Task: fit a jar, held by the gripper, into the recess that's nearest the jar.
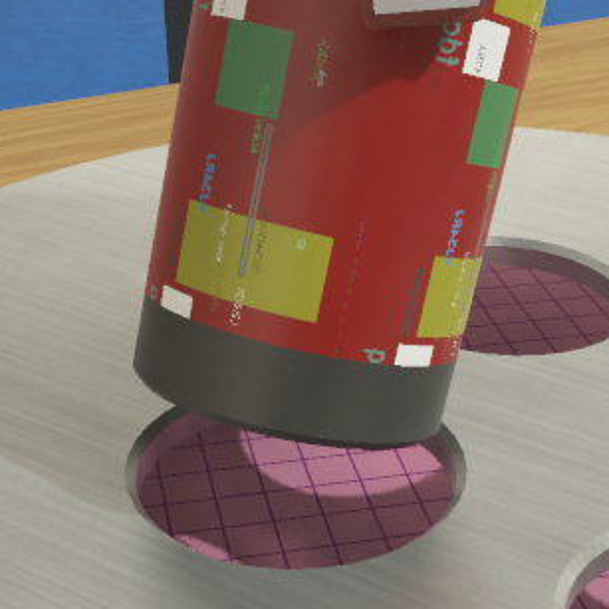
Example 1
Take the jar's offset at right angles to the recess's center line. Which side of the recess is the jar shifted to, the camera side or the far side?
The far side, 3.3 mm.
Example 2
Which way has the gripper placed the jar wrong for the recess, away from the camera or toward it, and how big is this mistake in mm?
Away from the camera, 3.3 mm.
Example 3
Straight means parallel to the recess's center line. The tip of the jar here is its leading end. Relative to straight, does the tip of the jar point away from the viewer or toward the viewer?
toward
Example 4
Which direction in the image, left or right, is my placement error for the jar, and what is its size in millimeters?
Left, 1.9 mm
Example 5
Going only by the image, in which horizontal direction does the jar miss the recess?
Leftward
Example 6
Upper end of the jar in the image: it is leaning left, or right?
right
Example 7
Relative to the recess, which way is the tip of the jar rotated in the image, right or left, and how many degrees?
Left, 12 degrees
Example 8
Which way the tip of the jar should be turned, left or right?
It should be turned to the right.
